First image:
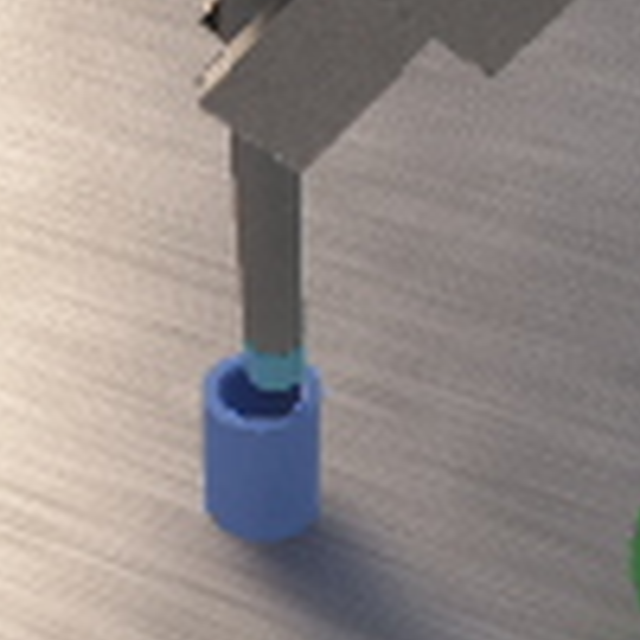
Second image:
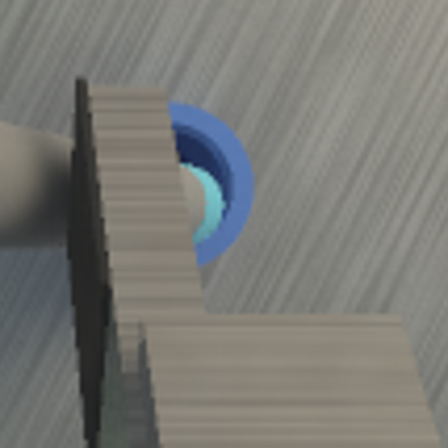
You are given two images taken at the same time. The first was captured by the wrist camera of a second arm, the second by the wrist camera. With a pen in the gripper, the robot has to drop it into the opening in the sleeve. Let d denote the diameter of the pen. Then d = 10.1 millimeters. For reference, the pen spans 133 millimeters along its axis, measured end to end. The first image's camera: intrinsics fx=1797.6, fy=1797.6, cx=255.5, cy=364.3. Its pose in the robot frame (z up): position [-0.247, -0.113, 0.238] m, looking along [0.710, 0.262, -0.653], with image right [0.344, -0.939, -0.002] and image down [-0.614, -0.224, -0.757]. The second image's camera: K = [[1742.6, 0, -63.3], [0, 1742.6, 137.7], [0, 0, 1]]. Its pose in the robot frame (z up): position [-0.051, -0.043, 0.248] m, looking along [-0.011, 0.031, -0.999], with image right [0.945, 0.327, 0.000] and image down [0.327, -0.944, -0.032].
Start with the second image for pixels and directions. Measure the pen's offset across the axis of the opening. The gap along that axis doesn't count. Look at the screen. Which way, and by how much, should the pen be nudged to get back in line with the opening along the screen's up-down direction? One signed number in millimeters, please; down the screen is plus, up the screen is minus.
-2.4 mm
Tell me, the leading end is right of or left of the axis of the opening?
right
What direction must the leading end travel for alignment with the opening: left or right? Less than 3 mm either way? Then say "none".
none
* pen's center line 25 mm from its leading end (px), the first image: [271, 291]
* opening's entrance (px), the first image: [261, 389]
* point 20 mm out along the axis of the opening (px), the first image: [261, 300]
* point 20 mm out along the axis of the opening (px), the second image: [192, 186]
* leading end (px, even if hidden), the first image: [274, 369]
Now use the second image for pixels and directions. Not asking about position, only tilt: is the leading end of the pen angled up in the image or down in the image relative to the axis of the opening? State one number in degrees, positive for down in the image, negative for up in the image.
1
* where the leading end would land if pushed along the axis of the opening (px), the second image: [179, 205]
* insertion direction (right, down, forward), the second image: [0.00, 0.03, 1.00]
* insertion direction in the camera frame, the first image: [0.00, 0.76, 0.65]
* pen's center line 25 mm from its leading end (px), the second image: [142, 201]
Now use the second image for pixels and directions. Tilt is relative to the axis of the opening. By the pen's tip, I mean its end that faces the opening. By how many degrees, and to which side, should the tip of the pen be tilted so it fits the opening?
18° to the left
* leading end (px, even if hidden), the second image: [183, 205]
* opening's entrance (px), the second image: [169, 186]
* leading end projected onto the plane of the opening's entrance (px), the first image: [274, 384]
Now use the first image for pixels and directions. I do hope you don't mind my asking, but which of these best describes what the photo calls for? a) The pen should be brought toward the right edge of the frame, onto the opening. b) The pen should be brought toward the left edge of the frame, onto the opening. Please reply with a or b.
b
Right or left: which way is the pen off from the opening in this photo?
It's off to the right.
